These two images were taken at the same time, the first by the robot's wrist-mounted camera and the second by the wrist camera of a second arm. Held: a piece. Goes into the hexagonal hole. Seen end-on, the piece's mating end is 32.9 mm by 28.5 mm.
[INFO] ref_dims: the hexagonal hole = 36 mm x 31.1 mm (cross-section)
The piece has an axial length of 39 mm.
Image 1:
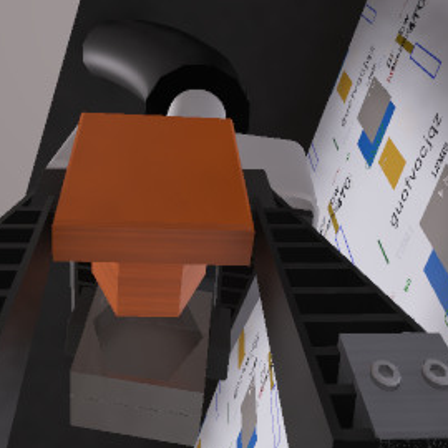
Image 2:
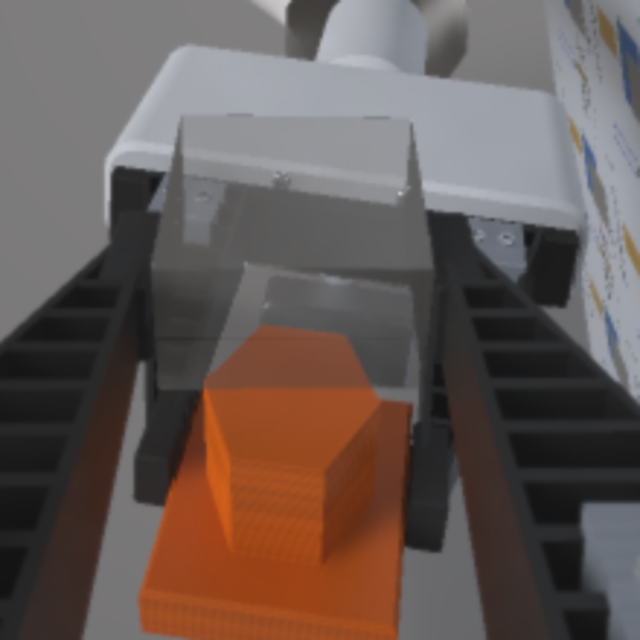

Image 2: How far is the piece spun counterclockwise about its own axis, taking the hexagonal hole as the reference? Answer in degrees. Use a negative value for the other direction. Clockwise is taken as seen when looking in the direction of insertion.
9
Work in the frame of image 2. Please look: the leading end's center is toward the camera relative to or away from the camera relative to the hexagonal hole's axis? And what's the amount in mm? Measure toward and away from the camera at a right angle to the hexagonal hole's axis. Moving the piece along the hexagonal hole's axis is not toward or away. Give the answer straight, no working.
away, 5.8 mm
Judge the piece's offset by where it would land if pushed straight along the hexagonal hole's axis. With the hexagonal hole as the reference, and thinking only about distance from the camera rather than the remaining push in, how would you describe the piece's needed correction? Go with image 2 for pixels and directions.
Closer to the camera
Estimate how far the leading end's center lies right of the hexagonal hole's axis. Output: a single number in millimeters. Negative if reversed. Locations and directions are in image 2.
0.0
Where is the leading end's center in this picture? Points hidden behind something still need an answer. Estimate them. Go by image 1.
[148, 273]
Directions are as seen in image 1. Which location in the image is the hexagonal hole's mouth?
[147, 328]
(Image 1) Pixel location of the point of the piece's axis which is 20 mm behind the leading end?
[152, 218]
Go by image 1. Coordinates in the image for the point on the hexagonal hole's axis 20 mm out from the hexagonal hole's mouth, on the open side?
[150, 281]
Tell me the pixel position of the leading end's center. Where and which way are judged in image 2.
[291, 391]
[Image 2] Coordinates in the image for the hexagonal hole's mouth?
[293, 297]
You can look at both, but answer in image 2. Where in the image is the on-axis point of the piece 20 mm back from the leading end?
[289, 464]
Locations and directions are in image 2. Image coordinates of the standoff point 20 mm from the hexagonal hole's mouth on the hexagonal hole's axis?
[291, 382]
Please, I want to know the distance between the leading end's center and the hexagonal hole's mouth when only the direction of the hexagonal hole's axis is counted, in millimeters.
29.6 mm
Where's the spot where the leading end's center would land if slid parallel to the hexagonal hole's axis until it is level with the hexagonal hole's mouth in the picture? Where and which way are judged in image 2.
[293, 271]
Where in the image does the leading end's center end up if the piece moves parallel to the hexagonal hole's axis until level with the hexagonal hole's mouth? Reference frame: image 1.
[144, 345]
